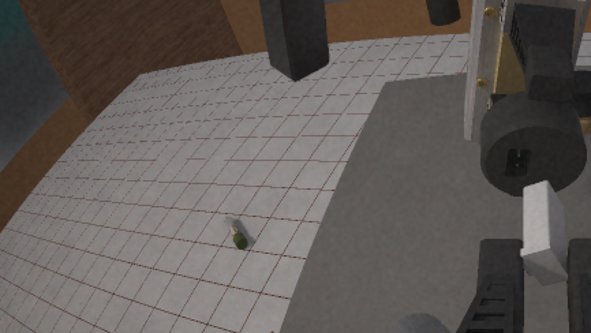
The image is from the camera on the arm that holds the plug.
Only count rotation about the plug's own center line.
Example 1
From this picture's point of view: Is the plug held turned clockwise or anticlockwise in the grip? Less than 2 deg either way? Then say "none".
Anticlockwise
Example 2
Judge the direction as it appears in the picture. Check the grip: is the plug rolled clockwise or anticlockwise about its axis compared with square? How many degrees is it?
Anticlockwise, 24 deg
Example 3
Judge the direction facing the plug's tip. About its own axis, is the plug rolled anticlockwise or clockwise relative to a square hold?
Clockwise
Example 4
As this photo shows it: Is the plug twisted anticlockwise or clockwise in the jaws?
Anticlockwise
